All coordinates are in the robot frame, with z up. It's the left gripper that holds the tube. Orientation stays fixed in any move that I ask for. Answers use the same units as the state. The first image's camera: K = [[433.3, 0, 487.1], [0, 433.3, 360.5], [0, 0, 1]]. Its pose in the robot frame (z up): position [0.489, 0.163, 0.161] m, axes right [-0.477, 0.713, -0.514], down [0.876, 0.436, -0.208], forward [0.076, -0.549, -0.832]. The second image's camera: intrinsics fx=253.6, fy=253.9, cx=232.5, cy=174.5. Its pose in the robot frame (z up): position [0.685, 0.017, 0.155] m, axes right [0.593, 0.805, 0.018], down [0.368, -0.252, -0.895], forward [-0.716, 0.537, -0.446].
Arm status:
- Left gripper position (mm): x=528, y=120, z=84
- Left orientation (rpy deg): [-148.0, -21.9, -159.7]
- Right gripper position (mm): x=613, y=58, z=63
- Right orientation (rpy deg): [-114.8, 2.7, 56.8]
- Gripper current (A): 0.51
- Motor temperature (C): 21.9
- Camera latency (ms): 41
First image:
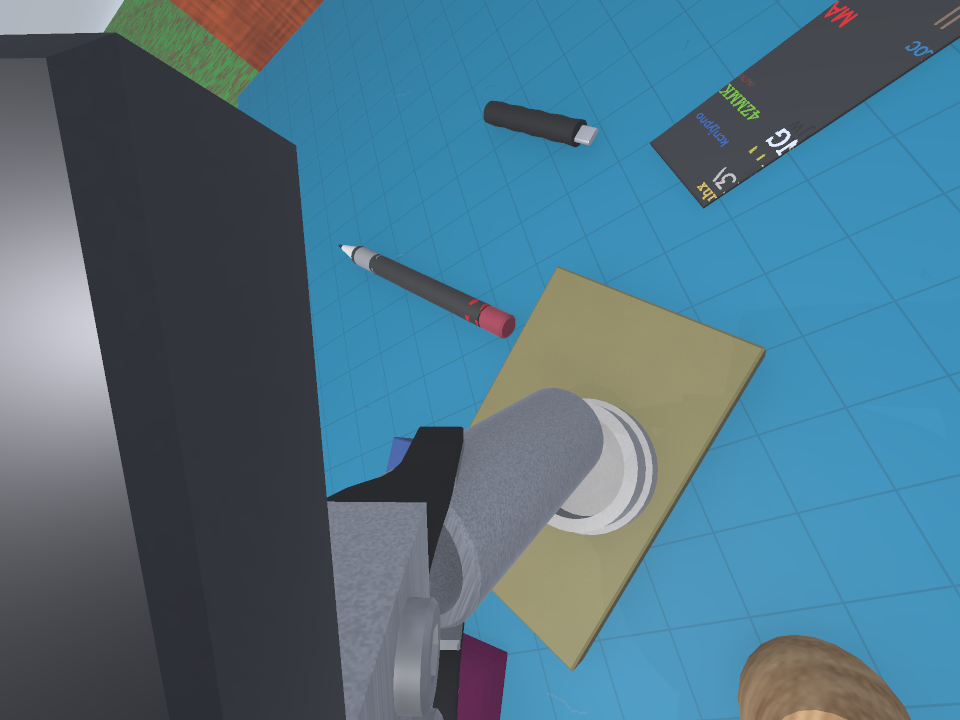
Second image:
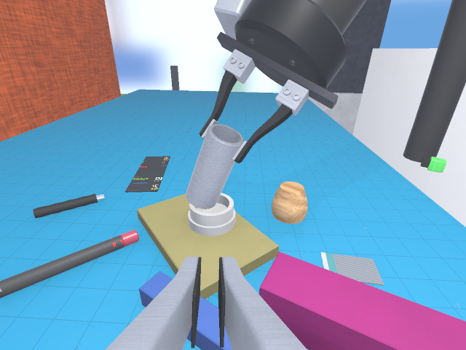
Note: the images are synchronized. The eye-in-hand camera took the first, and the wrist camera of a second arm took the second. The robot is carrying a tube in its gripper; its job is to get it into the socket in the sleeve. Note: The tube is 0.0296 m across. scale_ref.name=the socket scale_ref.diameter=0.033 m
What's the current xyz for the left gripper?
x=528, y=120, z=84
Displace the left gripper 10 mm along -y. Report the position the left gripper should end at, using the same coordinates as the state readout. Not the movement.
x=528, y=110, z=84
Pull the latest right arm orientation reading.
[-114.8, 2.7, 56.8]
